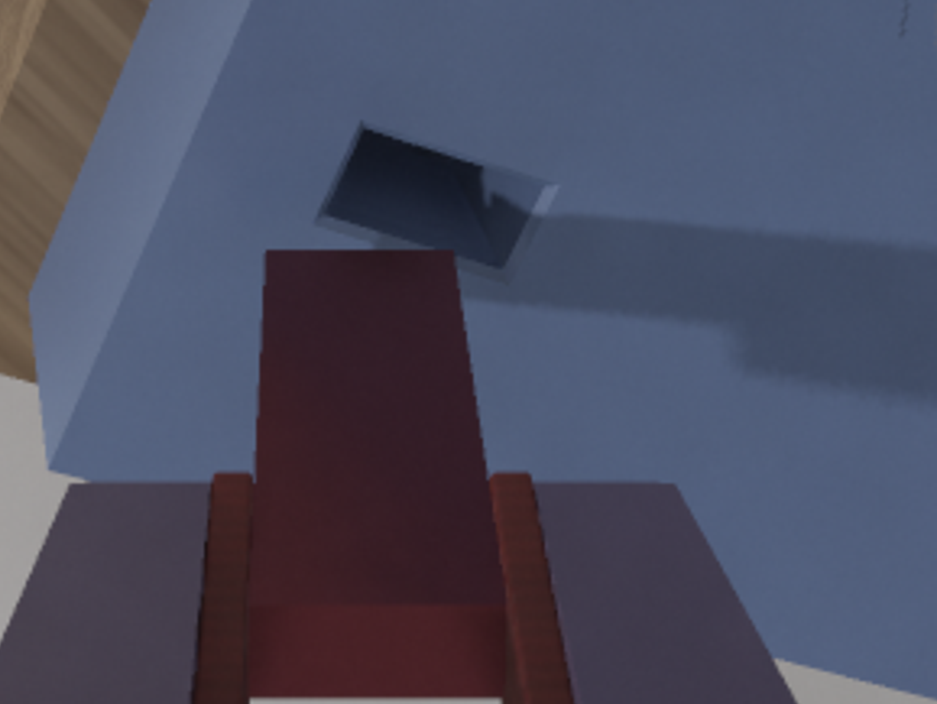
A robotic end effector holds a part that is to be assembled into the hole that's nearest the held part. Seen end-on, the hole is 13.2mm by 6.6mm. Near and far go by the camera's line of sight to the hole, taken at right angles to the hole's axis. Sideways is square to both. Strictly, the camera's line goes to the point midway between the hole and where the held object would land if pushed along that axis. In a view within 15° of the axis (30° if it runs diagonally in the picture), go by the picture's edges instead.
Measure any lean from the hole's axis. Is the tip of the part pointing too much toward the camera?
No

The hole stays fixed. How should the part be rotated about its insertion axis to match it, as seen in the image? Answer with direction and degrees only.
clockwise 22.8 degrees

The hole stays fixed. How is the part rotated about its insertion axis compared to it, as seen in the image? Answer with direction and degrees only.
counterclockwise 22.8 degrees

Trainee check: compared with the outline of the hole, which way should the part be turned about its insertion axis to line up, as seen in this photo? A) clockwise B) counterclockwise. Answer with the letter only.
A

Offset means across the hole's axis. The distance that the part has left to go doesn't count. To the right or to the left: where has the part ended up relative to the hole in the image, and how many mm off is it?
To the left, 7 mm

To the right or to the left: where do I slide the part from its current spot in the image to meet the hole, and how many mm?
To the right, 7 mm

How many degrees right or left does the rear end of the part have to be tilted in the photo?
6.8° right.

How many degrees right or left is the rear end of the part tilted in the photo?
6.8° left.
